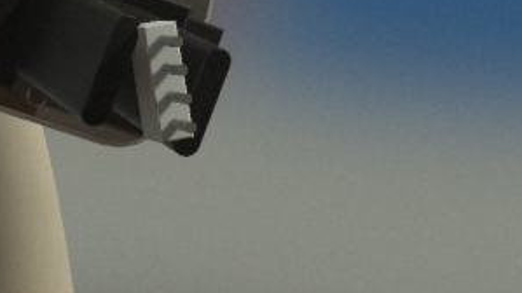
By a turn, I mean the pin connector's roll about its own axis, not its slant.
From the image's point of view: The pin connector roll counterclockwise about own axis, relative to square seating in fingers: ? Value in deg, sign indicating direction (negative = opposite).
28
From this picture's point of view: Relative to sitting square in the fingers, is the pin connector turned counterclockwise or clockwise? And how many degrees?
28 deg counterclockwise
